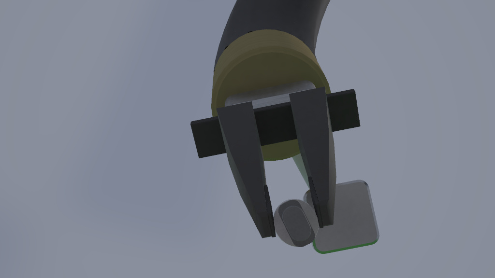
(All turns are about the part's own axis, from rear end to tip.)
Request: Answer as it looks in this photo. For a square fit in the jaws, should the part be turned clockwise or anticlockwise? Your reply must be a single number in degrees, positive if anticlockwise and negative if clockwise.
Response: -15
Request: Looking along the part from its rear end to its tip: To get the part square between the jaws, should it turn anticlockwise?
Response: yes
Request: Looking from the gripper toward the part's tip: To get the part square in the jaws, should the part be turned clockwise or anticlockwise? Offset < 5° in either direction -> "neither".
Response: anticlockwise
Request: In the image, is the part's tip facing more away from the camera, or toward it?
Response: toward
